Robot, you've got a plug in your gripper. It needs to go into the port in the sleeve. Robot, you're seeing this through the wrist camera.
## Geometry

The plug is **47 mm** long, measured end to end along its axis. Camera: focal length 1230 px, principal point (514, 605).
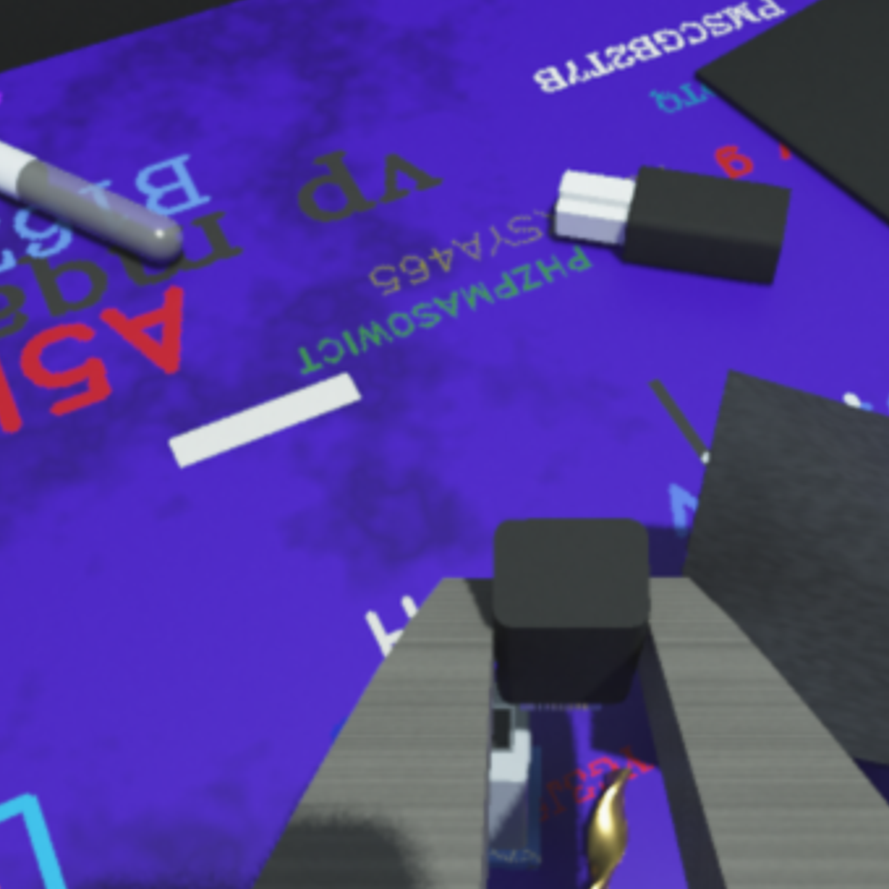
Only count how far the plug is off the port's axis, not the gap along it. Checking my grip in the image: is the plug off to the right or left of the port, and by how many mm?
Right, 13.1 mm

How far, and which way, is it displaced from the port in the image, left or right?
13.1 mm right

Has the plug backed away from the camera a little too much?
Yes

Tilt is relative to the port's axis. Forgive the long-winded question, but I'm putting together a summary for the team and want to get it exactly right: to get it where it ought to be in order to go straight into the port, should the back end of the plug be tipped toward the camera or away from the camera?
Away

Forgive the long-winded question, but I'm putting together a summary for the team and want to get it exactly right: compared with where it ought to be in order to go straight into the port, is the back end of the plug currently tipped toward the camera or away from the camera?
Toward

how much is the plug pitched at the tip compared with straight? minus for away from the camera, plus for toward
-16°
